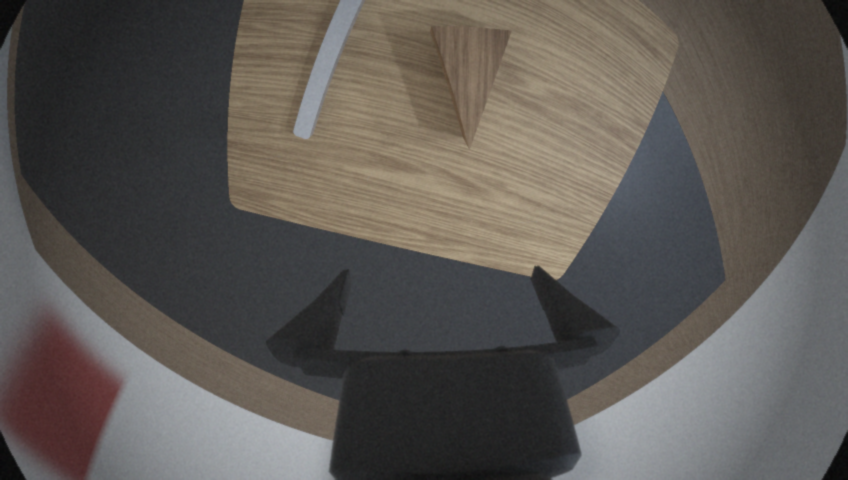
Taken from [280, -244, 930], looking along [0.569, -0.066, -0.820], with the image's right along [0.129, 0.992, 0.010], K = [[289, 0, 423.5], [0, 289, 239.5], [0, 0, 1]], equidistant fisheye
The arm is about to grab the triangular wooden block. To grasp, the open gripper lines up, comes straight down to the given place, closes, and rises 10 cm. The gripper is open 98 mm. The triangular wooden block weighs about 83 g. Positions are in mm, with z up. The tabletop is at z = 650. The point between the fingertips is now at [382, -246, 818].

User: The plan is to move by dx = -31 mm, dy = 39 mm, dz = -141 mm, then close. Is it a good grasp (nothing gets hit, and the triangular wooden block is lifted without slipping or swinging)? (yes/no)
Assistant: yes

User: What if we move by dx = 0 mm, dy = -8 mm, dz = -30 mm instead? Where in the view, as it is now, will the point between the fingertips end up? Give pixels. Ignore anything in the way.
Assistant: [427, 243]

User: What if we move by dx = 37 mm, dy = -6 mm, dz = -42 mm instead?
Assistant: [436, 274]
